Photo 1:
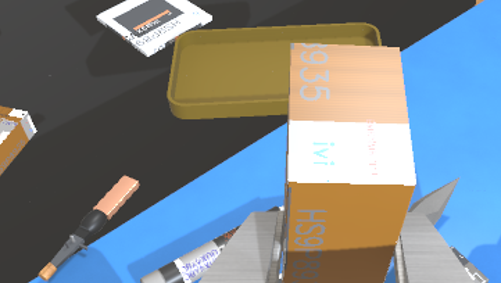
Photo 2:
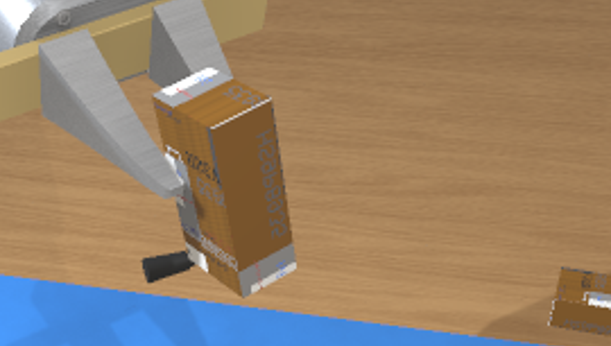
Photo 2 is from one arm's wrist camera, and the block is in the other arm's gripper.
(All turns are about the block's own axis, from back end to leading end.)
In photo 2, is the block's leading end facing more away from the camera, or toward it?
Toward
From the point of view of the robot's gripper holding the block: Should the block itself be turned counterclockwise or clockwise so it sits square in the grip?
Counterclockwise
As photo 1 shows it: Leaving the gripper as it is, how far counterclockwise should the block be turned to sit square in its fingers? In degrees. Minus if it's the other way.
5
